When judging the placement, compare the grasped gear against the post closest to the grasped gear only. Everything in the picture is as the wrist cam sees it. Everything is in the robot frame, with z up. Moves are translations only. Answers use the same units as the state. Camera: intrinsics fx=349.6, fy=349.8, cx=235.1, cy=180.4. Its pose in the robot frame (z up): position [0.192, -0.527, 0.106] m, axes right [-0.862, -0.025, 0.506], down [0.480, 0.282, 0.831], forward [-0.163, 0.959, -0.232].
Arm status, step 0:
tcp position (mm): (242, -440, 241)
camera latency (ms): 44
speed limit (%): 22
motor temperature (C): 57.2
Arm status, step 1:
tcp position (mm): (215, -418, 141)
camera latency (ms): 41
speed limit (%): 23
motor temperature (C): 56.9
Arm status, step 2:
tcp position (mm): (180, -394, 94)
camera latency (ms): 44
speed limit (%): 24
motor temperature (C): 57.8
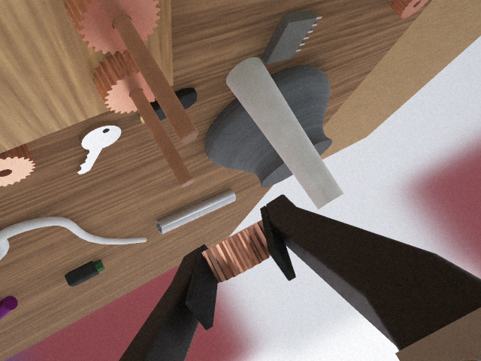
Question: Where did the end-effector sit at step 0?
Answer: (242, -440, 241)
